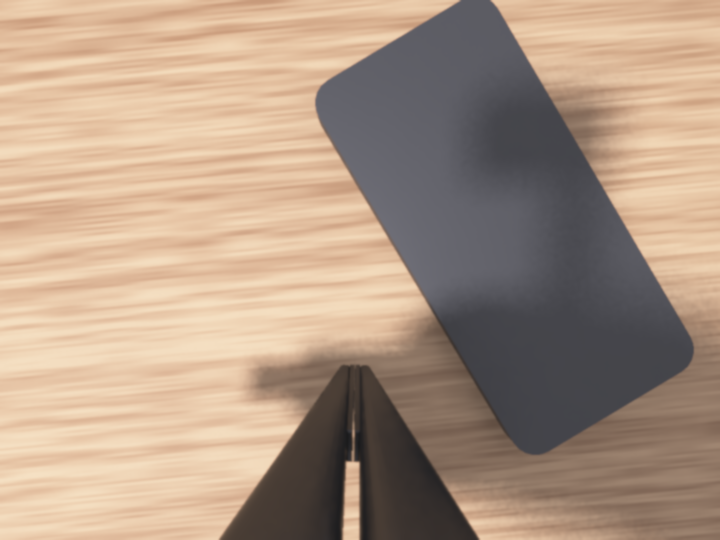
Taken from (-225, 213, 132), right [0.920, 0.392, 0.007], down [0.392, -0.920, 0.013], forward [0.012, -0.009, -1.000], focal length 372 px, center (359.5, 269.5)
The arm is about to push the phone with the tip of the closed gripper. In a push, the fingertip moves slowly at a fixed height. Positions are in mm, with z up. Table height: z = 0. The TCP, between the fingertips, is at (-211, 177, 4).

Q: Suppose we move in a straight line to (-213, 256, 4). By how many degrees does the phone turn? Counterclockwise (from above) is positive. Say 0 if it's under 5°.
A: -25

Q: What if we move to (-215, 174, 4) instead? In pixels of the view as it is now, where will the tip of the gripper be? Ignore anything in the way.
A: (338, 381)
